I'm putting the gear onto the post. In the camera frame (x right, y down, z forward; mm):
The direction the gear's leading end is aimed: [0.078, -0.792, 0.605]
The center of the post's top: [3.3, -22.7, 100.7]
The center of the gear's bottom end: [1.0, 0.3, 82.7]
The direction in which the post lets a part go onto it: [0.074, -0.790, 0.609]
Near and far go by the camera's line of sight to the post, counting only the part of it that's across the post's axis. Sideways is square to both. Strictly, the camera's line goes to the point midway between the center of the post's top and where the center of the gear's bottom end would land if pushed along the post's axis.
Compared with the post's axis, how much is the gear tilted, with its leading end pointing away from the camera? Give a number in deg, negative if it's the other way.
-0.3

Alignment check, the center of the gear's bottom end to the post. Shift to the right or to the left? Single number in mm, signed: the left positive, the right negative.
0.0

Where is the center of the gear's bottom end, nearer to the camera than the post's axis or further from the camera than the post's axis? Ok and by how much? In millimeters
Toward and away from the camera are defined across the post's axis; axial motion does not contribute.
0.2 mm nearer
